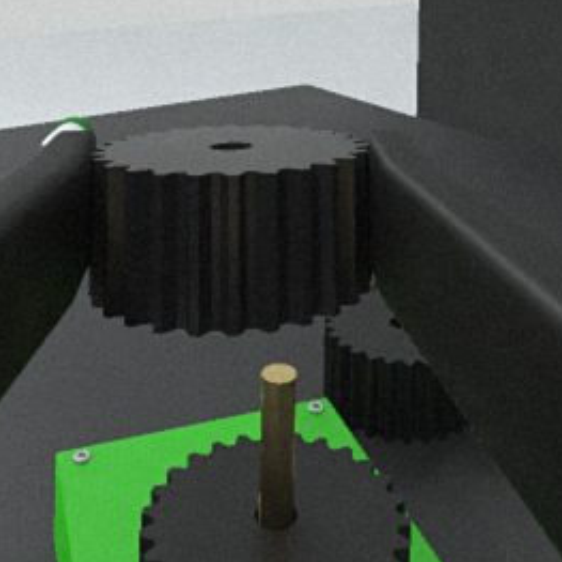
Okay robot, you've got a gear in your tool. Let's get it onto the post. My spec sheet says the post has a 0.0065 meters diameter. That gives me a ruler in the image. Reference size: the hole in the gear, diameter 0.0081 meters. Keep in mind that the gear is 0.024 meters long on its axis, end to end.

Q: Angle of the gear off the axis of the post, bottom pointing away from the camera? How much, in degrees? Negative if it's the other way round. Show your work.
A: If it were straight, the gear would be seen about 66° from end-on
It's seen about 72° from end-on
Its rear end leans 72 - 66 = 6° further from the camera, so its bottom points nearer to the camera
=> -6
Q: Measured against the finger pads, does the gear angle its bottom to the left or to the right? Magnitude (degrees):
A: Right, 2 degrees
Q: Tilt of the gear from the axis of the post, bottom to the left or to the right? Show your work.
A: Bottom at [231, 281]
20 mm back along its center line: [231, 167]
If it were straight, that would be at [234, 170]
The difference has a component of 3.3 px to the left
At about 5.53 px/mm, that's 3.3 / 5.53 = 0.6 mm
Its rear end leans asin(0.6 / 20) = 2° that way, so its bottom points to the right
=> Right
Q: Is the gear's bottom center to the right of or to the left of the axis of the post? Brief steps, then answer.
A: Bottom at [231, 281], post at [279, 373]
Gap along the axis ≈ 19.6 mm
Pushed straight on, it lands at [229, 390]
Its miss has a component of 49.0 px to the left
Scale that way ≈ 5.46 px/mm
Offset = 49.0 / 5.46 = 9.0 mm
=> Left
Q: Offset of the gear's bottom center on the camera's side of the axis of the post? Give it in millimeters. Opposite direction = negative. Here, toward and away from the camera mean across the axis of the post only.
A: +5.4
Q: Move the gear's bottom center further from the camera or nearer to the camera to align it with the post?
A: Further
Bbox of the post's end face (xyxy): [261, 363, 296, 383]
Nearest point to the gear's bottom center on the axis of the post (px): [281, 268]
